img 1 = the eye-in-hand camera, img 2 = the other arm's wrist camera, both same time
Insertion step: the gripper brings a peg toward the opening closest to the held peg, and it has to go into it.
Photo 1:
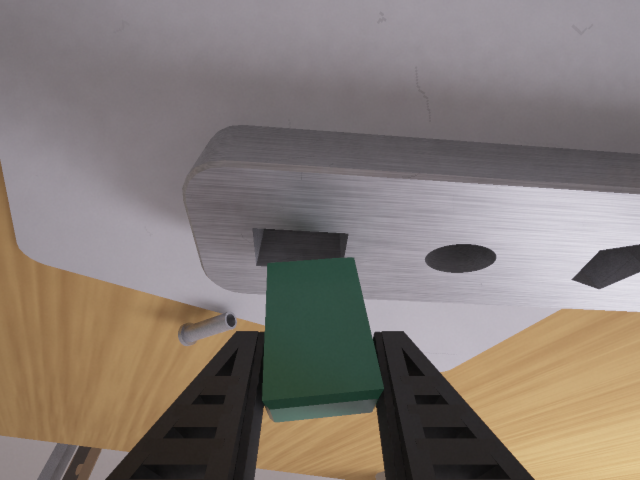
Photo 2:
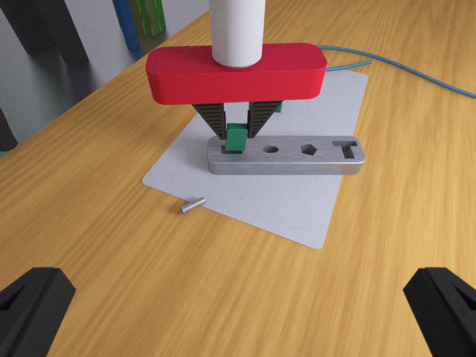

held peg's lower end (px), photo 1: (311, 270)
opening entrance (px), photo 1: (300, 250)
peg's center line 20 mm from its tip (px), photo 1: (317, 341)
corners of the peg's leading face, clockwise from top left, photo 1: (272, 262), (348, 257), (346, 277), (276, 282)
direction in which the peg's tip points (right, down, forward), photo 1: [-0.09, -0.71, 0.69]
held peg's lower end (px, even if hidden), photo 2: (234, 147)
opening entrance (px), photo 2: (231, 149)
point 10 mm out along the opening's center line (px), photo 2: (231, 143)
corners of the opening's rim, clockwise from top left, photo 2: (221, 145), (242, 145), (242, 153), (220, 153)
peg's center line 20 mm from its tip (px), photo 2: (236, 135)
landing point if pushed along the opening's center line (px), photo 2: (234, 150)
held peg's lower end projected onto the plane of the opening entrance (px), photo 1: (311, 256)
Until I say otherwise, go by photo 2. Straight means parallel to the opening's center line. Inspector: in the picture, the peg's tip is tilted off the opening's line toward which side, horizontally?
Left
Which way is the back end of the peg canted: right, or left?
It's canted right.
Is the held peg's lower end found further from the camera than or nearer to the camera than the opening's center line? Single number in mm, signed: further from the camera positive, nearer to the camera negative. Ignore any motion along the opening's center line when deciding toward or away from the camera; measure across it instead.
-2.3
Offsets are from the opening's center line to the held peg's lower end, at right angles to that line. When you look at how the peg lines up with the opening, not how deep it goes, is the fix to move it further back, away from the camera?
Yes
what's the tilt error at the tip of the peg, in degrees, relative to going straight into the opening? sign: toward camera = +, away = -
-3°
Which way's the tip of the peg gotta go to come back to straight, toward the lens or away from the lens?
Toward
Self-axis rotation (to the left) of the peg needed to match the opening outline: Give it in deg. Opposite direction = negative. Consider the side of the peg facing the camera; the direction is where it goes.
+4
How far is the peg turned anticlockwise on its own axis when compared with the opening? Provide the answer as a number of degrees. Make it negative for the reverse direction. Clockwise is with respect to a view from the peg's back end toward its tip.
+4
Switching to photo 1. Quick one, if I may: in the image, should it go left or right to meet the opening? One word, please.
left
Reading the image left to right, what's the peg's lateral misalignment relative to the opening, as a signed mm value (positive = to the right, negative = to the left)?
+3.3 mm
